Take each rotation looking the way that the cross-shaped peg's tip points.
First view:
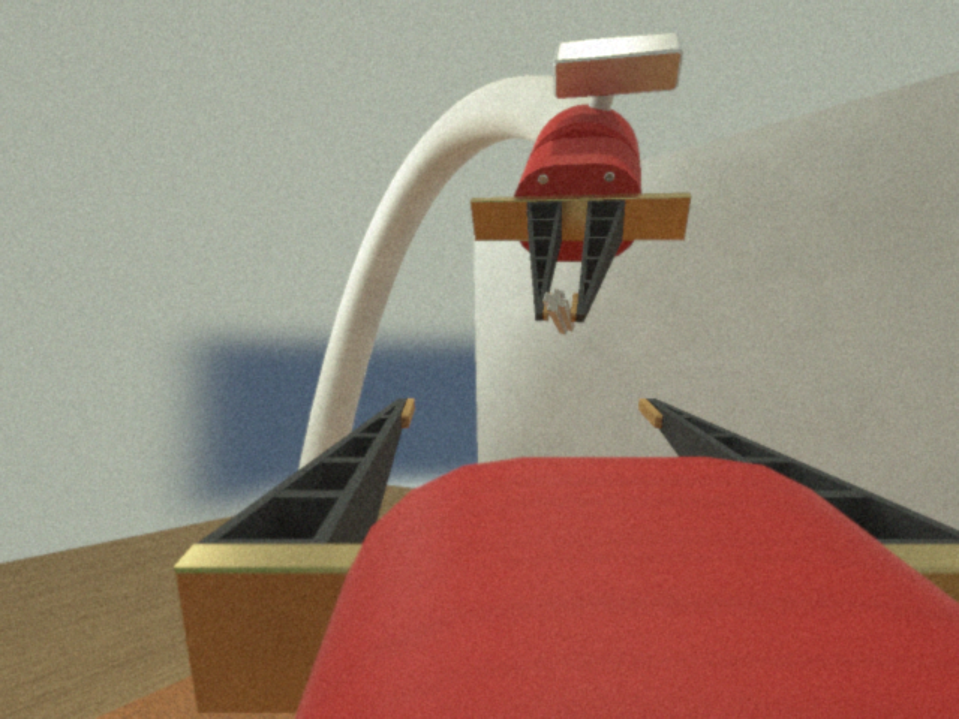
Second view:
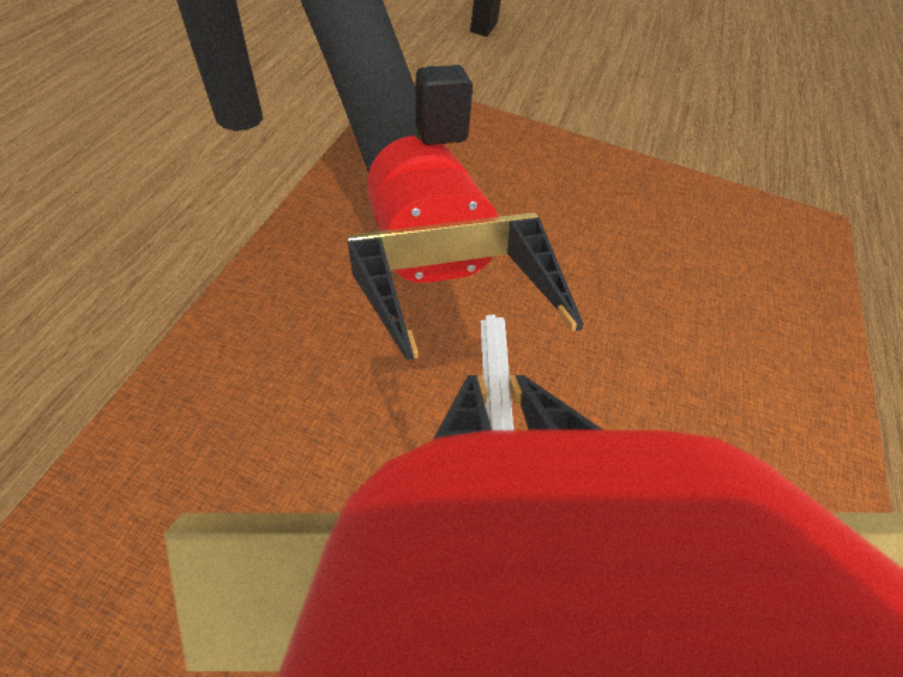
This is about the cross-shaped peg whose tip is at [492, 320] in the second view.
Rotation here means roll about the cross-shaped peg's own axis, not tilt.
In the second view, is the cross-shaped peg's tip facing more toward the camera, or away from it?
Away

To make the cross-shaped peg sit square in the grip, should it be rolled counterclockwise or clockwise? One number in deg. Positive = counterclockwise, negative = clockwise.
-17
